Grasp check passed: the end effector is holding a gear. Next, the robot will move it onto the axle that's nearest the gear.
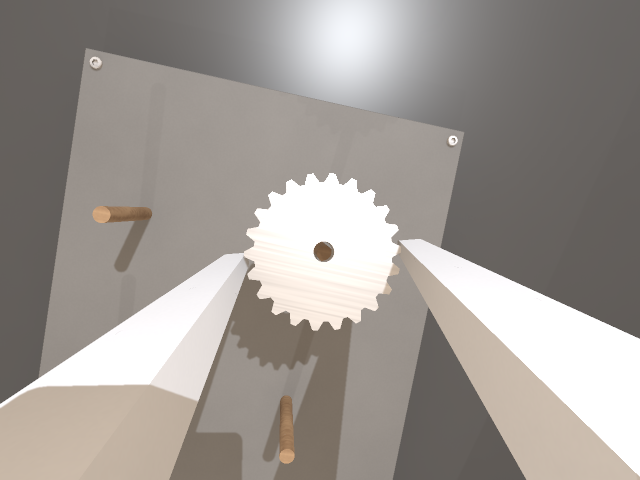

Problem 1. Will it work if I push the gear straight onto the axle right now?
Not yet. Swing the gear's tail end 2.1 degrees right and 5.0 degrees down in the image, pivoting on its leading end. Move the gear 2.3 mm right and 2.4 mm down in the image. Then push it straight on.
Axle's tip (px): (324, 253)
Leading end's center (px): (322, 251)
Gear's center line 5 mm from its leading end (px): (323, 251)
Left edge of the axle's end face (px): (317, 253)
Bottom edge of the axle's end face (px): (324, 261)
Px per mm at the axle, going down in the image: 2.8
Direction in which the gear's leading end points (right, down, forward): [-0.06, 0.01, 1.00]
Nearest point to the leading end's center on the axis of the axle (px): (329, 258)
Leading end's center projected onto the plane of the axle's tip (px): (318, 247)
